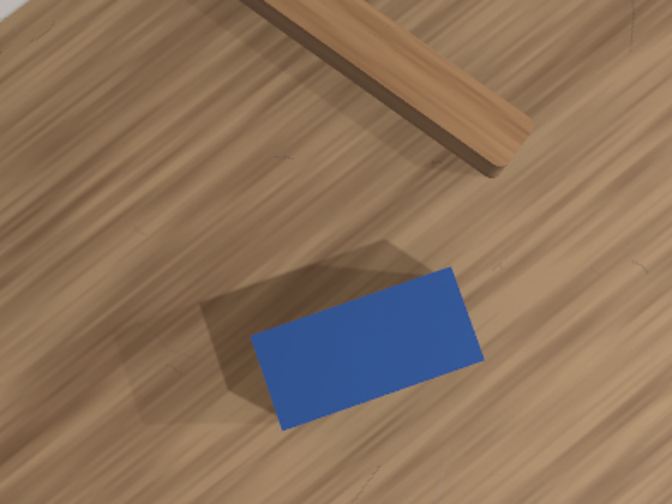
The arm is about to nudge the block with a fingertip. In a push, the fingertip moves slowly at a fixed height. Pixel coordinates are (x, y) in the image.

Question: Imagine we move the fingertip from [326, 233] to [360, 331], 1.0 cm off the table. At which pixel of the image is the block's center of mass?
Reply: [366, 348]

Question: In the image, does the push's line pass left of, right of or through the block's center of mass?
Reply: Through it

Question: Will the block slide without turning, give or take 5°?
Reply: Yes.
